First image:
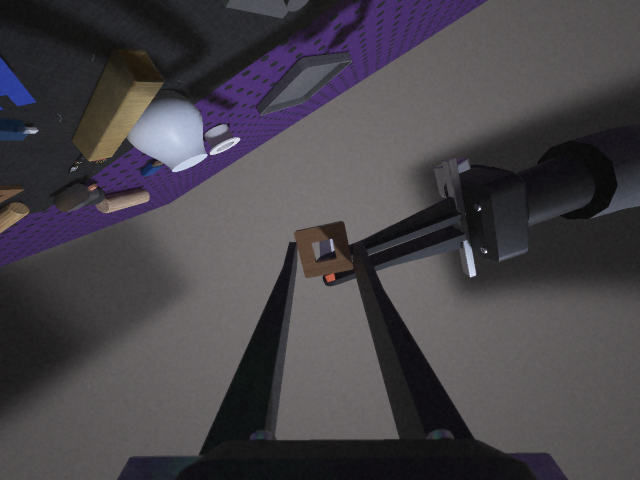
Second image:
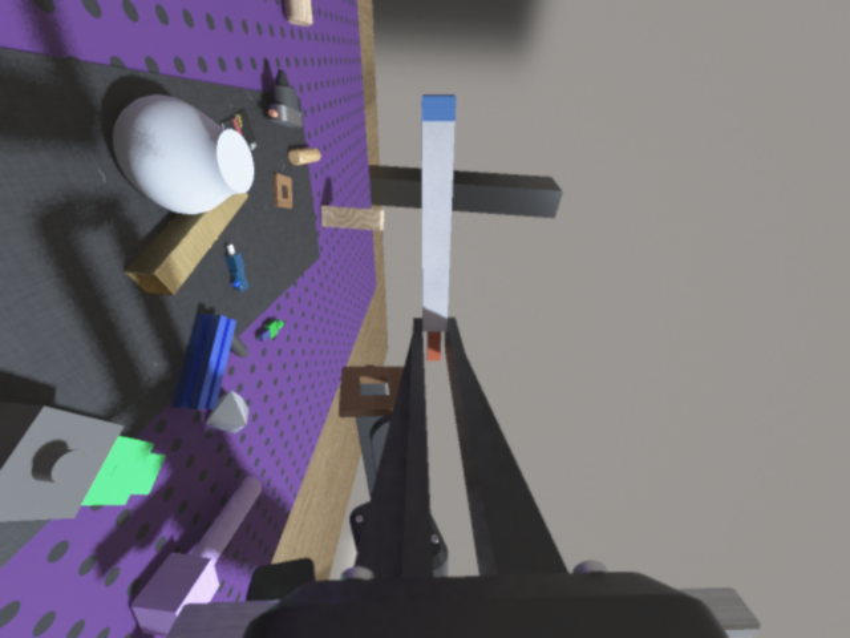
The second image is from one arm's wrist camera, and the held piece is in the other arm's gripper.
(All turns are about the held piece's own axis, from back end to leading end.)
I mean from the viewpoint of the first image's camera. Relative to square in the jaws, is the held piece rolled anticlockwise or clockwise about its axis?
Anticlockwise
